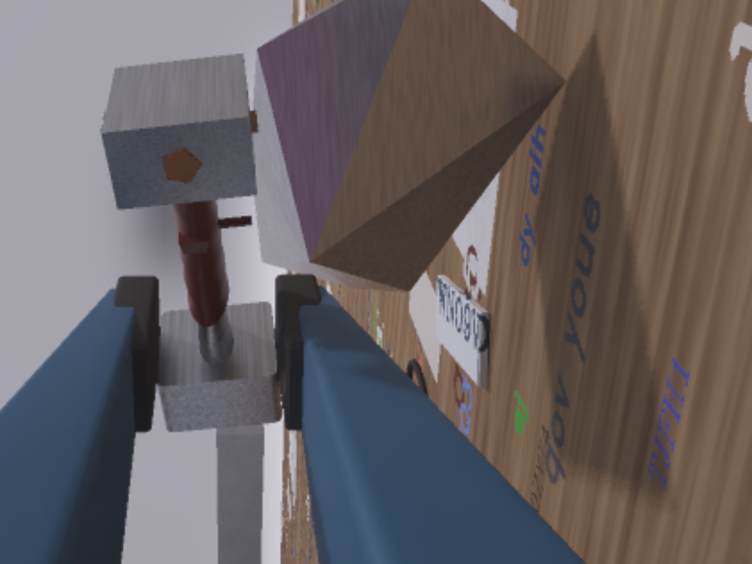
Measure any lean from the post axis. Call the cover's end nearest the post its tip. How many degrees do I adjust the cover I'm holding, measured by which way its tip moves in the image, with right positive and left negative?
-6°

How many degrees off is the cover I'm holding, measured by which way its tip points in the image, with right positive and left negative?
6°

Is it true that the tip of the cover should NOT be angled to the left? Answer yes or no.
no

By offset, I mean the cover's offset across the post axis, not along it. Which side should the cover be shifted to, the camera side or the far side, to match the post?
The far side, 2 mm.

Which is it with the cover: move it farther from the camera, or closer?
Move it farther from the camera, 2 mm.

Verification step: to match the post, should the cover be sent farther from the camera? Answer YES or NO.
YES

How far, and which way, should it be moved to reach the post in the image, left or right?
3 mm right
